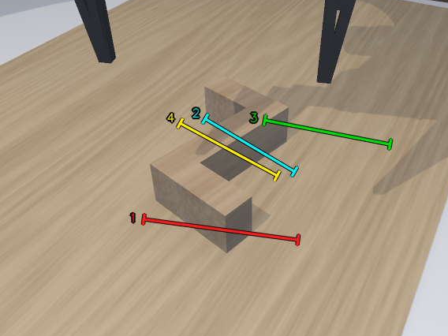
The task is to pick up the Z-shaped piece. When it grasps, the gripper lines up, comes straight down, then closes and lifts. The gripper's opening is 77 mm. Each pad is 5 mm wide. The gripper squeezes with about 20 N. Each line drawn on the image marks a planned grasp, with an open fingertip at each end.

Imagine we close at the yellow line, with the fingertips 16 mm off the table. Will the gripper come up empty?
No.
